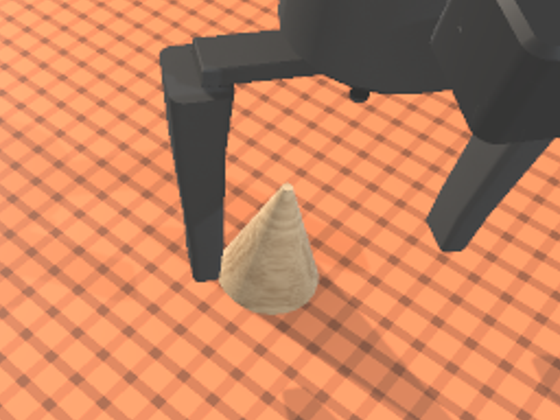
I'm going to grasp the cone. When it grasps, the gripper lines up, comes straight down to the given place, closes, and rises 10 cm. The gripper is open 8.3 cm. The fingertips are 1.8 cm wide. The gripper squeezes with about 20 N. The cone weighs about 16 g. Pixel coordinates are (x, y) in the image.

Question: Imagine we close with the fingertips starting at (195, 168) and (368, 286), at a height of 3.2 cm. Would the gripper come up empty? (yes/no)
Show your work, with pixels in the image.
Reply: Way in: clear.
The fingers overlap it by 2.1 cm from their tips.
Width at the pads: 1.8 cm
Once gripped, the pads press on it about 20° from head-on.
Weight: about 16 g
Center of mass: (272, 251), 0.0 cm horizontally from the middle of where it's gripped
The pads can hold that.
Answer: no
